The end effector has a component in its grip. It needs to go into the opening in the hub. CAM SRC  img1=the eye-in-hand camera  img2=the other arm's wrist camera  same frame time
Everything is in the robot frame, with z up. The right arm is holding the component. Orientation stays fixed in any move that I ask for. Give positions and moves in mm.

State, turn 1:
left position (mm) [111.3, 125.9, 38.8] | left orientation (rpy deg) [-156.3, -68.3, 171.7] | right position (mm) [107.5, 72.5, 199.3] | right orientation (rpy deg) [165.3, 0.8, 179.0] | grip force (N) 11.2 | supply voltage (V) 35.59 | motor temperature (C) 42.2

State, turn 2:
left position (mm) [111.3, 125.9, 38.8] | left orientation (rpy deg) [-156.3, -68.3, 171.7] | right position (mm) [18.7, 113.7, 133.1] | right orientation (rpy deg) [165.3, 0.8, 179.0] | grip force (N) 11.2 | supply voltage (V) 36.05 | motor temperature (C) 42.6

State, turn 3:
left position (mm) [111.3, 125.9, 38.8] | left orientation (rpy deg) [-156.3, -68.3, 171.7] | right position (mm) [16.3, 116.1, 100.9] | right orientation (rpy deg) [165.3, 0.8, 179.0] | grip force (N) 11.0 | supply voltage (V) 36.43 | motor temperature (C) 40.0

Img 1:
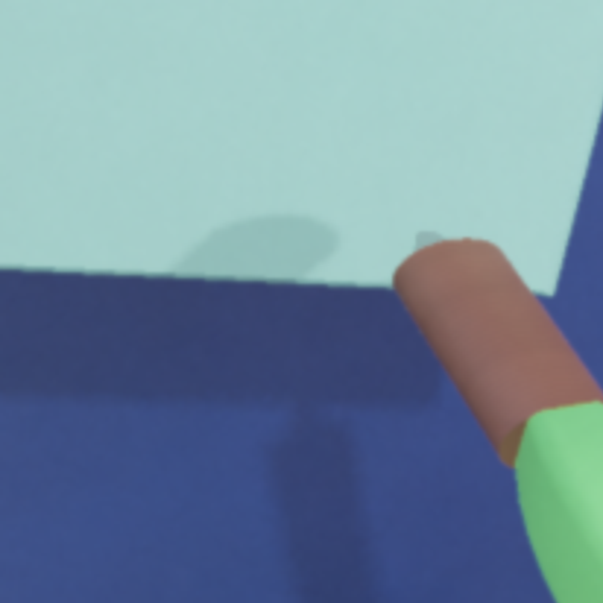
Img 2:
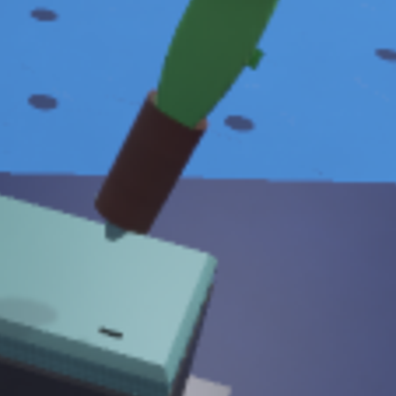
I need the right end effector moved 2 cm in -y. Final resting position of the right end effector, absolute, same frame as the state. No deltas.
[16.3, 96.1, 100.9]
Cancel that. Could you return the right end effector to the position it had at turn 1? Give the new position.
[107.5, 72.5, 199.3]
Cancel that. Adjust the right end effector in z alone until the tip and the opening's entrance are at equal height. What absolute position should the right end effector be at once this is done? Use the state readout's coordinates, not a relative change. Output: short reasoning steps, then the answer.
Now at [16.3, 116.1, 100.9]
Move by [0.0, 0.0, -11.2]
x: 16.3 + 0.0 = 16.3
y: 116.1 + 0.0 = 116.1
z: 100.9 - 11.2 = 89.7
Answer: [16.3, 116.1, 89.7]
